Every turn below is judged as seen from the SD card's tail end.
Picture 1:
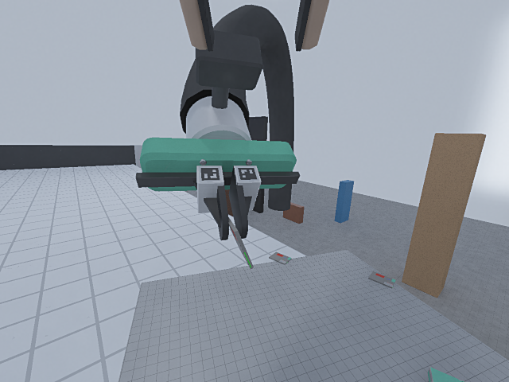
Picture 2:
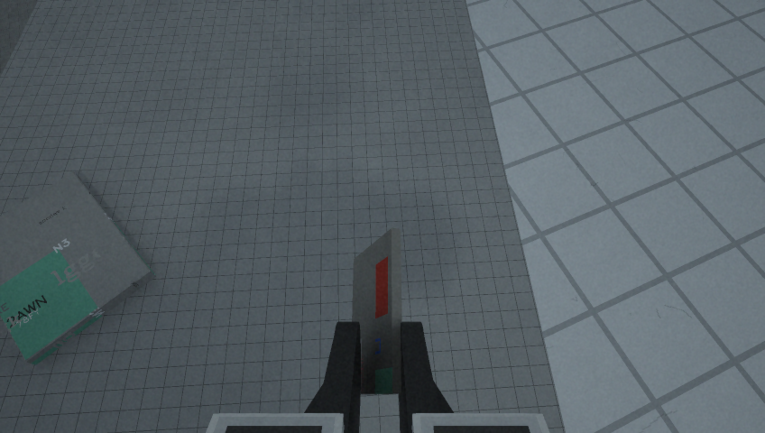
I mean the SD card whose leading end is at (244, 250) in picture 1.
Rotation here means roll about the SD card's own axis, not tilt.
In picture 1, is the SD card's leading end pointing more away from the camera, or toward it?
Toward
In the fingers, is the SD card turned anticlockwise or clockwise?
Clockwise
